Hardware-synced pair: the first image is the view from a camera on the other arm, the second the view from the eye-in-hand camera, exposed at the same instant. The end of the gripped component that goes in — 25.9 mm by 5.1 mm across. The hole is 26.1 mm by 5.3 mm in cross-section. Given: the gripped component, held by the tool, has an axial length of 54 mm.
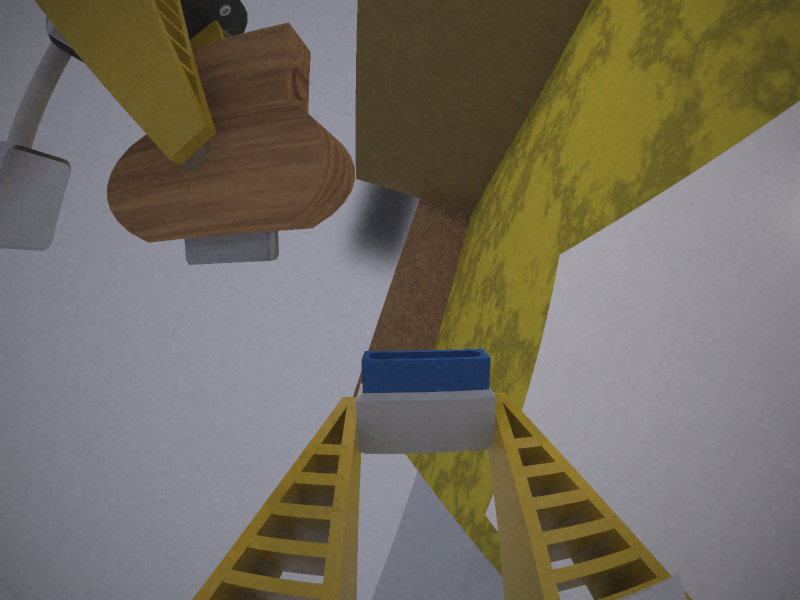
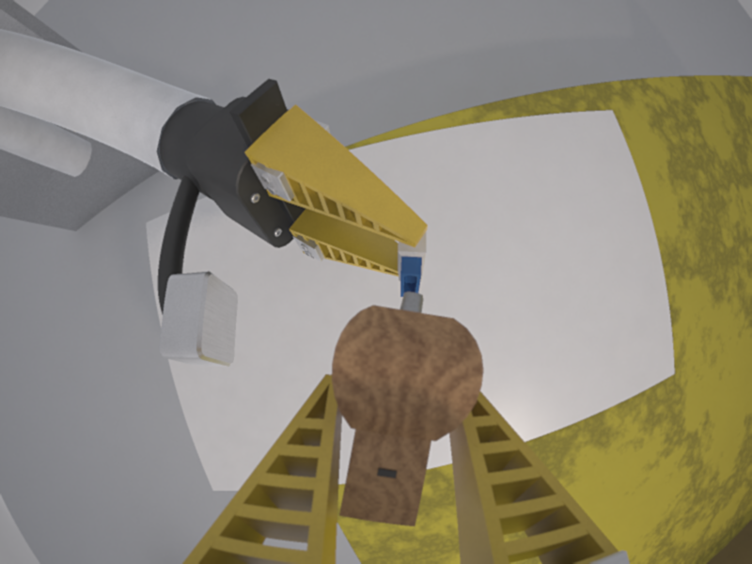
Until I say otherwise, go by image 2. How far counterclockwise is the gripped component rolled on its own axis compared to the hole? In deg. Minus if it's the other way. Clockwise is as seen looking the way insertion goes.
-4.4
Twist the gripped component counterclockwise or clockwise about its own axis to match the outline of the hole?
counterclockwise
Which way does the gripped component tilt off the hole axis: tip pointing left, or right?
right
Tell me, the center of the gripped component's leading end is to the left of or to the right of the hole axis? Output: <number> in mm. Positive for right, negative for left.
0
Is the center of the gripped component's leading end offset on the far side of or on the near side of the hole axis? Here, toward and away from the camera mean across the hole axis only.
near side
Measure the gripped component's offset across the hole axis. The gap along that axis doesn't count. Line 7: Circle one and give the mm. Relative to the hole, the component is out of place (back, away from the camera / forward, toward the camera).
Forward, toward the camera, 46 mm
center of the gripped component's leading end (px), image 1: [230, 261]
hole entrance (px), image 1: [425, 354]
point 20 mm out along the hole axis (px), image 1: [425, 268]
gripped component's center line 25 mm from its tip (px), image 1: [226, 159]
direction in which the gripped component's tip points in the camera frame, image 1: [0.02, 0.98, 0.21]
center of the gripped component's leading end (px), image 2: [409, 306]
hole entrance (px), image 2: [410, 286]
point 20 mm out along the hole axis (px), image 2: [407, 331]
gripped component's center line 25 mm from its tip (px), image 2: [395, 395]
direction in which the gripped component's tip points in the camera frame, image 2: [0.17, -0.92, 0.34]
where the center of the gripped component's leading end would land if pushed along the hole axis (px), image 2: [412, 234]
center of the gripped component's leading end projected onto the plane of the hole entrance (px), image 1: [237, 354]
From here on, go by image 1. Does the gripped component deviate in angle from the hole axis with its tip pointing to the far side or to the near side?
far side
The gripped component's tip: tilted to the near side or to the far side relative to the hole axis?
far side
